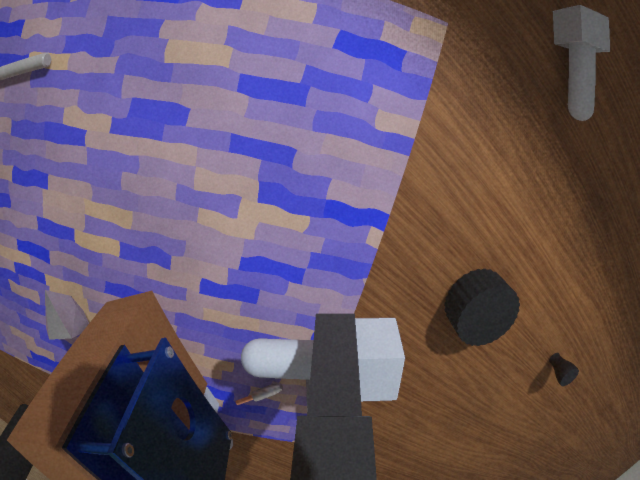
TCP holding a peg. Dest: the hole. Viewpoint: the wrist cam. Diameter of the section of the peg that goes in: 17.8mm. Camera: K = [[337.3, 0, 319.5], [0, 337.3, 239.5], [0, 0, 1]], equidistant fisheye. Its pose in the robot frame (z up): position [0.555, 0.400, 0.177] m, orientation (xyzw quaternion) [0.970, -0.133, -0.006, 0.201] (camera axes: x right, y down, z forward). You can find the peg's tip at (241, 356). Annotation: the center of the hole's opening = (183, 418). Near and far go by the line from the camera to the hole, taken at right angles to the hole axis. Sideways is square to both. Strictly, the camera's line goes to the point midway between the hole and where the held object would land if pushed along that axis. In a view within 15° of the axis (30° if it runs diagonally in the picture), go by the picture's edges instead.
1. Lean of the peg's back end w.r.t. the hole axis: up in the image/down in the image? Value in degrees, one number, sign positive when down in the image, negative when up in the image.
13.2
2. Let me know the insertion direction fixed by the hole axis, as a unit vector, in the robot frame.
[-1.00, 0.00, 0.00]
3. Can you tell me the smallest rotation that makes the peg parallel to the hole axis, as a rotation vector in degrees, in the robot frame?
[0, 5, 14]
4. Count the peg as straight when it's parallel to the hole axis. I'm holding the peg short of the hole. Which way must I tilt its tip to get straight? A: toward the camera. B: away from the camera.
B
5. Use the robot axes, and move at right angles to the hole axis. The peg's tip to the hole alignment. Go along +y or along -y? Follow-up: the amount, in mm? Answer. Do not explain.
21.3 mm -y
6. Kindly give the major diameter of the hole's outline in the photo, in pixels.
44
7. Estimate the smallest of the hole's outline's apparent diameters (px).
24
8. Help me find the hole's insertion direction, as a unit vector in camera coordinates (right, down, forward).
[-0.96, 0.26, 0.06]
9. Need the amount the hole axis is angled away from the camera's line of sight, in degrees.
57.5
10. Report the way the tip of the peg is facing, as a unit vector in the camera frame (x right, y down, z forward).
[-1.00, 0.00, 0.05]
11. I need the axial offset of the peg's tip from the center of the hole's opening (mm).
39.1
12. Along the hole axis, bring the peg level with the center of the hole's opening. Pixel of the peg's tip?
(170, 368)
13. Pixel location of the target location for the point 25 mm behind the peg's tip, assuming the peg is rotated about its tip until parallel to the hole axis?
(294, 346)
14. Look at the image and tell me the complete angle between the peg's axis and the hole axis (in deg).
14.7
